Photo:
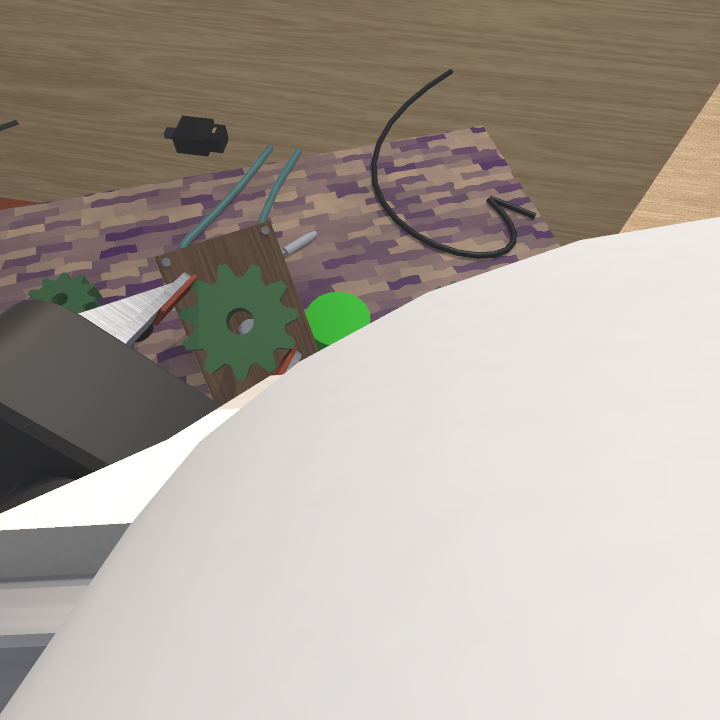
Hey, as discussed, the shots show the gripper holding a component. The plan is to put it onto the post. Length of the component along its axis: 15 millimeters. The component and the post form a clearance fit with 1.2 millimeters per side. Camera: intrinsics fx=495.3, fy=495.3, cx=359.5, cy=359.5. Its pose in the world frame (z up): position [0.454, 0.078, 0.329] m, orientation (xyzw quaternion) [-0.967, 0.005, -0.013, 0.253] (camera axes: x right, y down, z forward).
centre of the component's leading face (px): (241, 324)

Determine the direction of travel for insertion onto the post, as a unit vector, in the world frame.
[-0.24, 0.52, -0.82]
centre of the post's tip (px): (250, 327)

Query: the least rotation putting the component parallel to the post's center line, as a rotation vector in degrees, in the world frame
[3, 5, 2]
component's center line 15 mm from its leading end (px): (240, 321)
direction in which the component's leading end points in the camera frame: [-0.18, 0.01, 0.98]
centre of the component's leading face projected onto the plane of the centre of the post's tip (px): (240, 325)

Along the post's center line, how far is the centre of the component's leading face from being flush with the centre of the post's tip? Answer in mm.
Can't tell exactly when looking along the axis: probably 12 to 40 mm. A look from the side would settle it.
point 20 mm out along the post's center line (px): (252, 327)

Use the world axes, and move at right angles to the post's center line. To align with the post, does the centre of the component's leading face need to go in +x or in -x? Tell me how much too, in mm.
+x, 5.3 mm

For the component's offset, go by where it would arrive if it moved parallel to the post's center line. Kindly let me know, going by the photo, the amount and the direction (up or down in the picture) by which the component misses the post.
Up, 1.3 mm

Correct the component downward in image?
Yes

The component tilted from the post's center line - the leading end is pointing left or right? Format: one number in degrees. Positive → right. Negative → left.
5

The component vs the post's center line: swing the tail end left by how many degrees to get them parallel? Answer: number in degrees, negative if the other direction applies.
-5

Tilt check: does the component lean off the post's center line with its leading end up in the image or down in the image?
down
